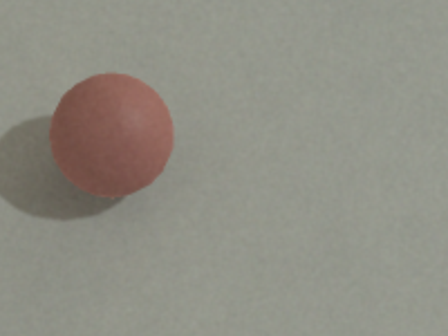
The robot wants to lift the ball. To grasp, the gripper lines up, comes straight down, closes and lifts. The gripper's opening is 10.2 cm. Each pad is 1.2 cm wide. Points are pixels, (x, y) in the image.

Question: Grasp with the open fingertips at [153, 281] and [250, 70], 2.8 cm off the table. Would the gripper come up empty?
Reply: Yes.
